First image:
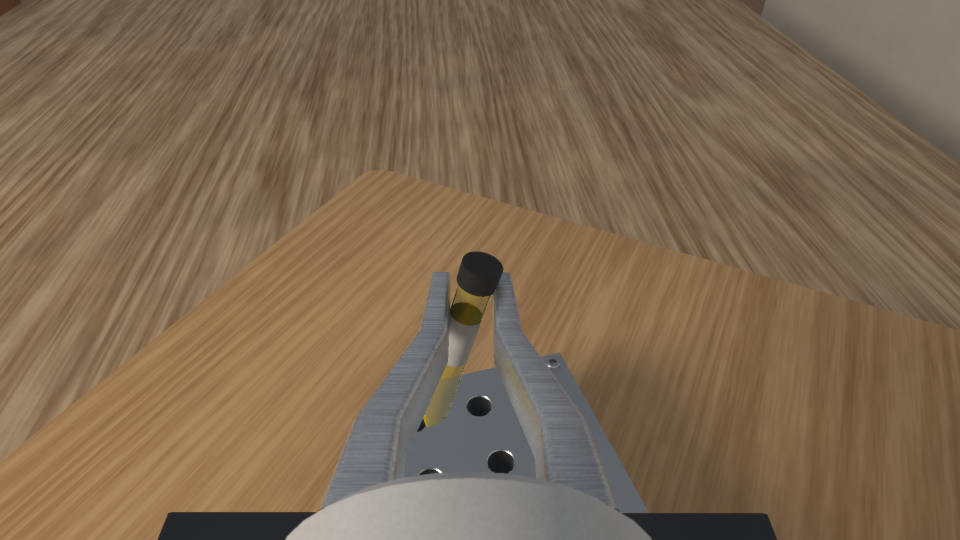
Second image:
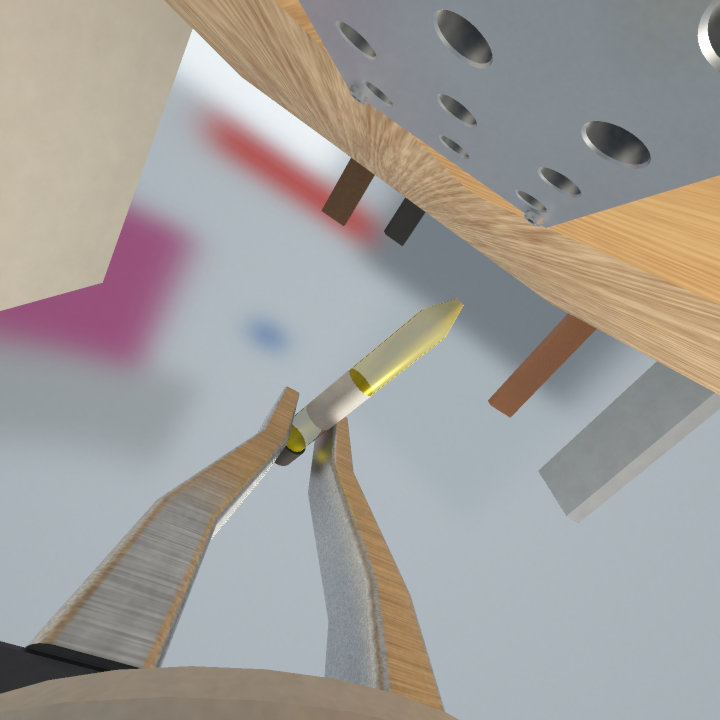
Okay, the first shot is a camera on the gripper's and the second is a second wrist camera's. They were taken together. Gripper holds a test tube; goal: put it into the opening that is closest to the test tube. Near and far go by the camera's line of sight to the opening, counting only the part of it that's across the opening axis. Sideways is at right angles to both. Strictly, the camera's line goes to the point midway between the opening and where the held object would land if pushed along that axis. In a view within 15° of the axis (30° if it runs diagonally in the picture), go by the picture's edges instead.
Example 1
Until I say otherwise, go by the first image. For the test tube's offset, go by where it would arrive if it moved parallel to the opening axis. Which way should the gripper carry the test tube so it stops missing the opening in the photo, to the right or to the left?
It should carry it to the left.
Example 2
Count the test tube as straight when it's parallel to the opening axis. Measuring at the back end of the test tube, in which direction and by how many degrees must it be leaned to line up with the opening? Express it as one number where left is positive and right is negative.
+14°
